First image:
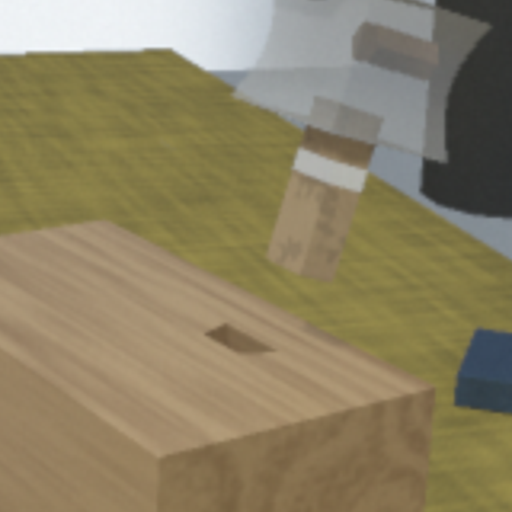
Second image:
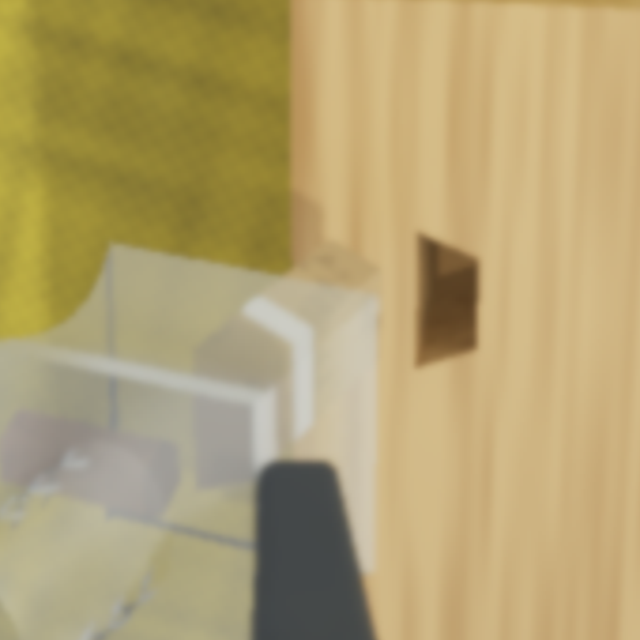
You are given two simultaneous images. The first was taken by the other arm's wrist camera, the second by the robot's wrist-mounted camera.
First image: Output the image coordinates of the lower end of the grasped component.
[294, 269]

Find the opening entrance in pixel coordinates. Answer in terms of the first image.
[236, 340]

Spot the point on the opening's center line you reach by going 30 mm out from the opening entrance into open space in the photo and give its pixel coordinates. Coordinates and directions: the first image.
[247, 105]

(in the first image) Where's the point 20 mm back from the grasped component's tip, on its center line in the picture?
[342, 113]

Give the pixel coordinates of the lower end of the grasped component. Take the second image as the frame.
[357, 307]

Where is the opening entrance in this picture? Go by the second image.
[447, 302]

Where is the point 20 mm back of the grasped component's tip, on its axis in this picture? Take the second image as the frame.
[228, 420]

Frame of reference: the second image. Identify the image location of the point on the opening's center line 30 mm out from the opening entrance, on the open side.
[401, 494]

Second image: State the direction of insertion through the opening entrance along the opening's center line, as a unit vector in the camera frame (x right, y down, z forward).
[0.12, -0.38, 0.92]

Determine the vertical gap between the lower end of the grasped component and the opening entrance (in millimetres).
10

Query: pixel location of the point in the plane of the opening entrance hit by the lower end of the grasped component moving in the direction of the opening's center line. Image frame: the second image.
[374, 254]

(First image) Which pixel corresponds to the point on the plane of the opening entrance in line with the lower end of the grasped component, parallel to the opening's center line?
[290, 342]

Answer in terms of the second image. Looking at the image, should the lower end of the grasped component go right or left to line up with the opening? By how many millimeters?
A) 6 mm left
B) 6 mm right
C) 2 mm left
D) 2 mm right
B

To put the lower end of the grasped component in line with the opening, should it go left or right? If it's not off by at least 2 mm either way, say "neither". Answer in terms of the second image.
right

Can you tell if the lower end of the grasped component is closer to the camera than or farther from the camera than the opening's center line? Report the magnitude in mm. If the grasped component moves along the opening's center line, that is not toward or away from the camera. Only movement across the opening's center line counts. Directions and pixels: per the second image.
2 mm closer

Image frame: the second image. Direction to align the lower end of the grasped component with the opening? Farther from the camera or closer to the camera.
farther

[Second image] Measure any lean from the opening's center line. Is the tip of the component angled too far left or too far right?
Too far right

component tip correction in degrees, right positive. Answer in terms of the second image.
-17
